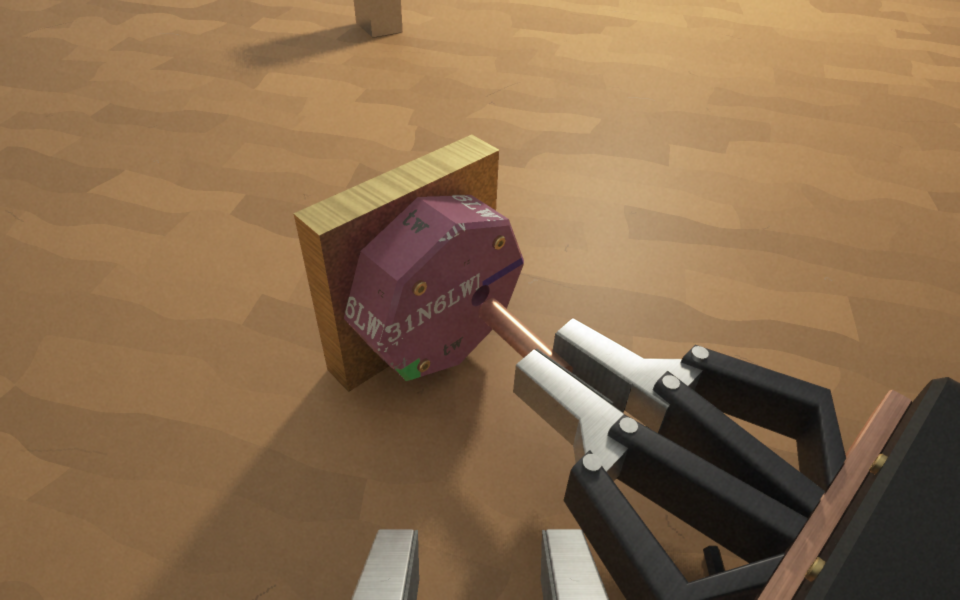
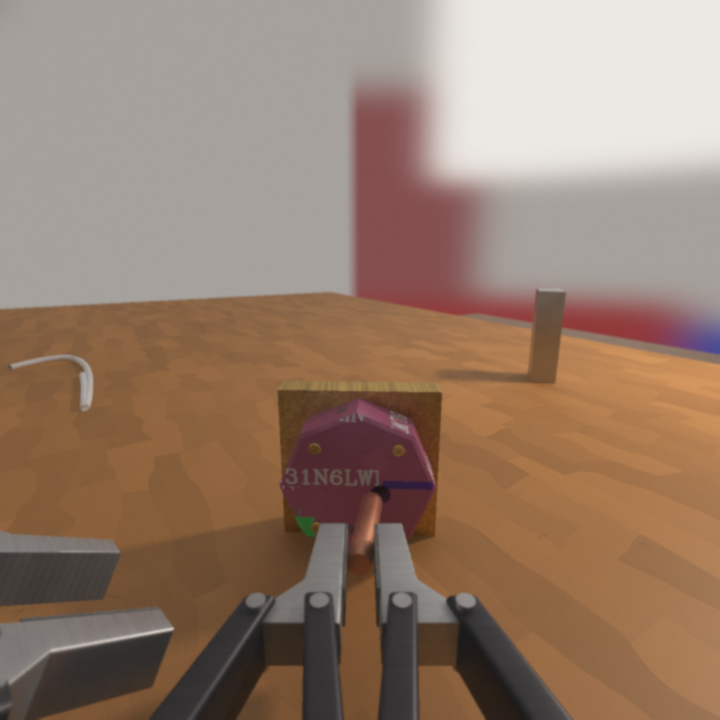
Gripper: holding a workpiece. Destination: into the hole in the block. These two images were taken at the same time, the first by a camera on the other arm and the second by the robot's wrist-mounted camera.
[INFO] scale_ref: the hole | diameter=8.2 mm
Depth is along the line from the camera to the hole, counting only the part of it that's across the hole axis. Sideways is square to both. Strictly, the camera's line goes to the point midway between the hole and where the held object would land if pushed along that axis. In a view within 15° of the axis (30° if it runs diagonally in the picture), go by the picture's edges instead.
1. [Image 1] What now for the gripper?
Tilt the workpiece's back end 4° up in the image and 4° away from the camera, pivoting on its leading end. Move the workpiece 2 mm up in the image and 3 mm away from the camera. Then push it straight in.
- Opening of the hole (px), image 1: (480, 295)
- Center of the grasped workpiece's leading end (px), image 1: (487, 308)
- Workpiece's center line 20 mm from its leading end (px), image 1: (528, 345)
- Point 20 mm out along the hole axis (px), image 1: (523, 328)
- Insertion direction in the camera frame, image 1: [-0.68, -0.52, 0.52]
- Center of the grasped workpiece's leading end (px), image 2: (372, 501)
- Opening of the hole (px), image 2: (380, 494)
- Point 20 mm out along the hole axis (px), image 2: (380, 525)
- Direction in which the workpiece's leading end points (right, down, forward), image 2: [0.14, -0.24, 0.96]
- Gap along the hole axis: 7 mm
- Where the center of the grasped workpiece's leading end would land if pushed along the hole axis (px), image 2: (372, 491)
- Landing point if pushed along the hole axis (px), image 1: (473, 297)
